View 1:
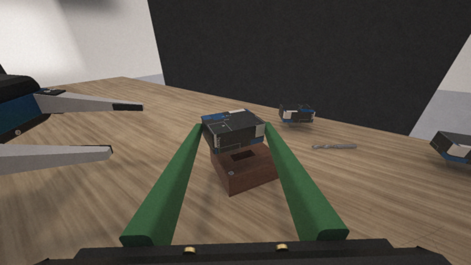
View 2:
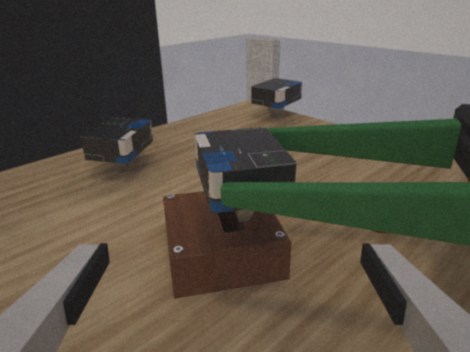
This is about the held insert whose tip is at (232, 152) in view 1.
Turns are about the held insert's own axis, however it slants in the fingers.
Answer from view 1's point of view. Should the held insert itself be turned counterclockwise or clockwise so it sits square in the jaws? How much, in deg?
24° clockwise
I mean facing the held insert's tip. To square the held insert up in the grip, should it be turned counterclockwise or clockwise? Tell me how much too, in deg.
24° counterclockwise
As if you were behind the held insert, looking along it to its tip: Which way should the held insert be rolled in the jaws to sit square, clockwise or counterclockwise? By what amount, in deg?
24° clockwise
